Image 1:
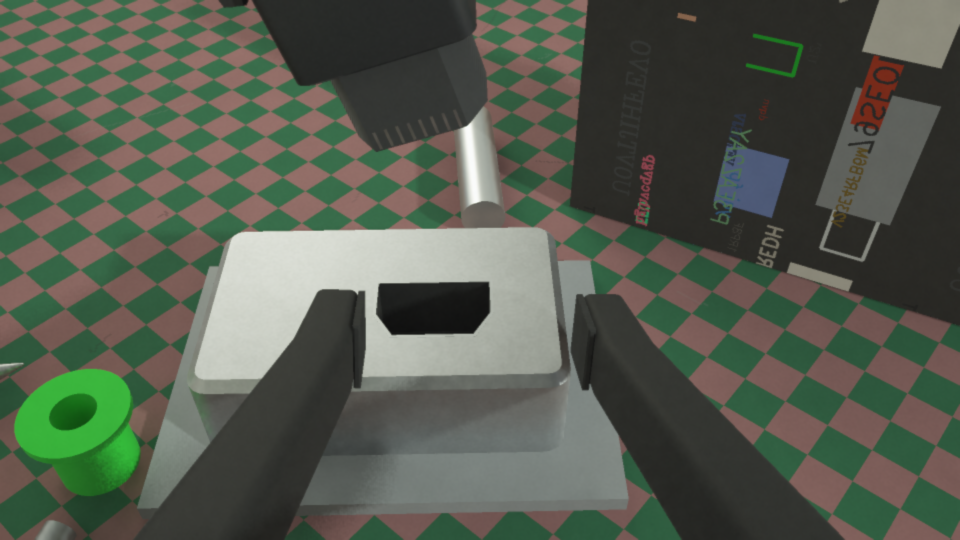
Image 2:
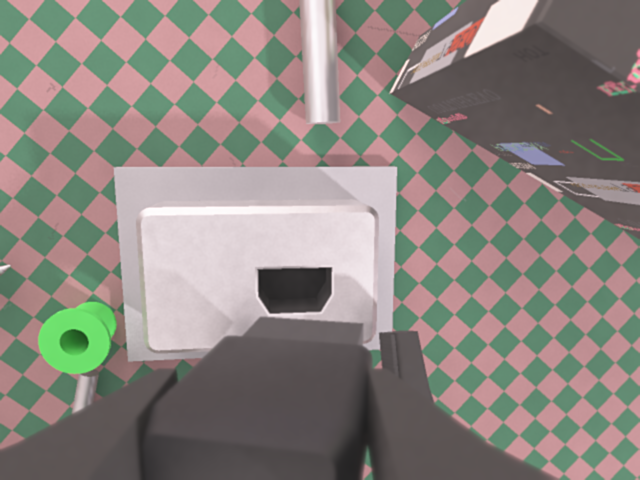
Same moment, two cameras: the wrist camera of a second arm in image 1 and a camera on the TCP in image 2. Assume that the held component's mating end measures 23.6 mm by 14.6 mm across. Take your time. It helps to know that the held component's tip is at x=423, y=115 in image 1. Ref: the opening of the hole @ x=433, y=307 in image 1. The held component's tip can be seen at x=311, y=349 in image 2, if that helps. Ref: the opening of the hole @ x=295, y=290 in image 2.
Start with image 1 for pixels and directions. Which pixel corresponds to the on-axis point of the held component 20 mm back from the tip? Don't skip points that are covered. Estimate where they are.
x=379, y=14
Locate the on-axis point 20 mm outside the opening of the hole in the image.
x=429, y=237
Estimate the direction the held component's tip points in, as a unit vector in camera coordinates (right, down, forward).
[0.31, 0.68, 0.67]
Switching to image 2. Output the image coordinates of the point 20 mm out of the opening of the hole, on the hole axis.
x=300, y=310
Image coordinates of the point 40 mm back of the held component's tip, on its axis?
x=255, y=459
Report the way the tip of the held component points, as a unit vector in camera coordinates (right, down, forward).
[0.19, -0.18, 0.97]
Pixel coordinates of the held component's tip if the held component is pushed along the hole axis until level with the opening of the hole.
x=296, y=290
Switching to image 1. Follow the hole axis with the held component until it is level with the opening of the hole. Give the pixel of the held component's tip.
x=434, y=307
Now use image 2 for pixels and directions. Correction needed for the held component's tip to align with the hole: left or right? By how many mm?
0 mm
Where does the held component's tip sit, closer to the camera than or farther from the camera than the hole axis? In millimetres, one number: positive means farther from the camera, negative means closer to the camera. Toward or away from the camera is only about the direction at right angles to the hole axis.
0
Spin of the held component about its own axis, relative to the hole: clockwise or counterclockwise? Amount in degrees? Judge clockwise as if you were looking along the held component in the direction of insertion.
0°
